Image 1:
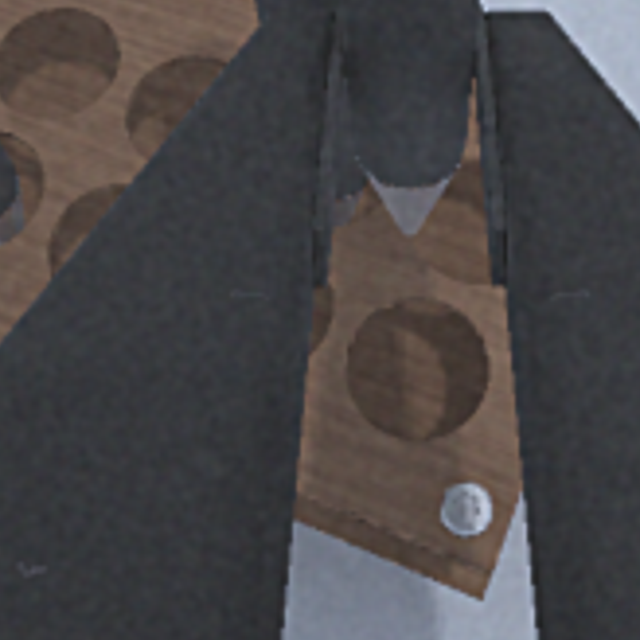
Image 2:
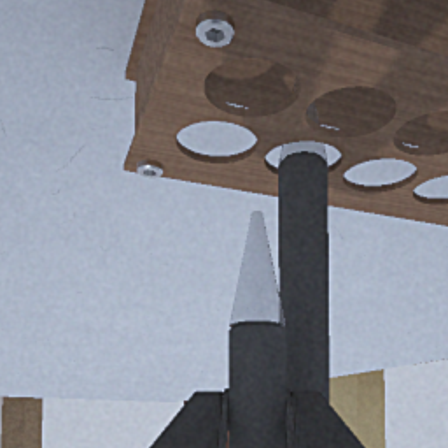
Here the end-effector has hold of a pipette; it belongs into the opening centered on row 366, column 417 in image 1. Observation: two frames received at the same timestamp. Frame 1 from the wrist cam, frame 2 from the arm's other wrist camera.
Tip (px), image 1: [409, 226]
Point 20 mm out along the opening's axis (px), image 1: [418, 317]
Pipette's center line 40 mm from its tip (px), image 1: [409, 60]
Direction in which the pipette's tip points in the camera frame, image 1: [0.00, 0.51, 0.86]
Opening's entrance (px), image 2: [251, 89]
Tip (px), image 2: [257, 213]
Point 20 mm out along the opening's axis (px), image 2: [251, 192]
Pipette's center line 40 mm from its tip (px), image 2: [257, 406]
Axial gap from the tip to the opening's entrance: 19.4 mm
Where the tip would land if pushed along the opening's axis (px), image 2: [257, 122]
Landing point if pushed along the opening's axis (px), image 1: [409, 281]
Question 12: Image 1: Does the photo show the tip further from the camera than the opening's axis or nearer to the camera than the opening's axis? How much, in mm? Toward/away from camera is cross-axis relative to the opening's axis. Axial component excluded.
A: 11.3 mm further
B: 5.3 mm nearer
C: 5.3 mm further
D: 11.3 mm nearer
A
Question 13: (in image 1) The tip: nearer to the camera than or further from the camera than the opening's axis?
Further
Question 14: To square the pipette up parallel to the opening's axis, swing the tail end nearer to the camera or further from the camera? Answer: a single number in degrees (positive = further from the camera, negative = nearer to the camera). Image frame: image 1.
0
